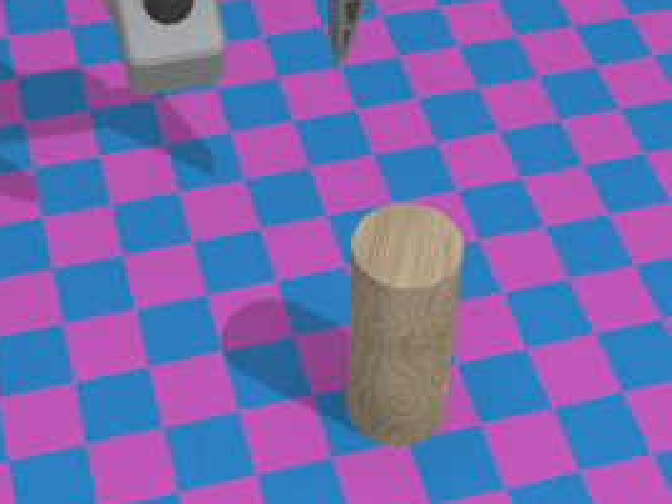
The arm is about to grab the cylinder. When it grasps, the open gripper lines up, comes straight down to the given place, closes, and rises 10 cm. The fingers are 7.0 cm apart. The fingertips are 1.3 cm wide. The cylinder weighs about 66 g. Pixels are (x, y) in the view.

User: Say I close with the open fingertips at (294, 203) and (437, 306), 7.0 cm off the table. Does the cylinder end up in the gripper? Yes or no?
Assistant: No
